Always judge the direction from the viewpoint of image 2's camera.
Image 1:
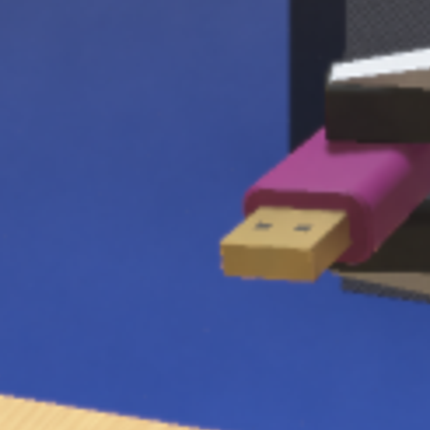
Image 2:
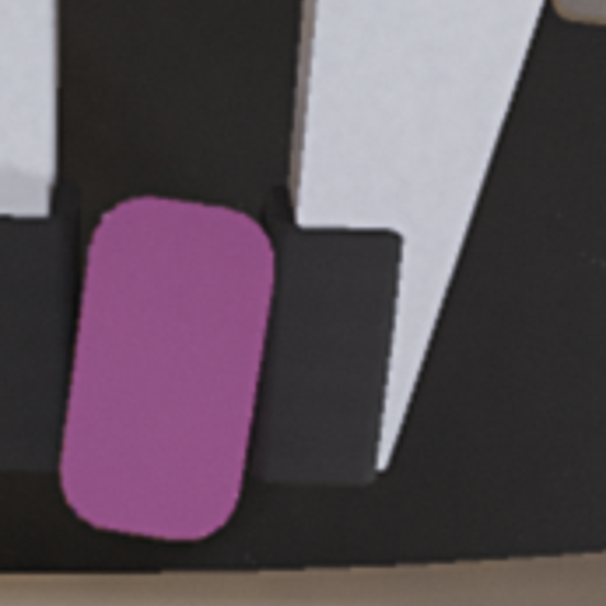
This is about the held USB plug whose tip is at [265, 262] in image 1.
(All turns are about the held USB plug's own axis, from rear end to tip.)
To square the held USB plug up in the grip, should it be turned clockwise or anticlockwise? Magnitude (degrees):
Anticlockwise, 6°

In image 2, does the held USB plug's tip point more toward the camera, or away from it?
Away

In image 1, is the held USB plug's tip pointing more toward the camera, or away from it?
Toward
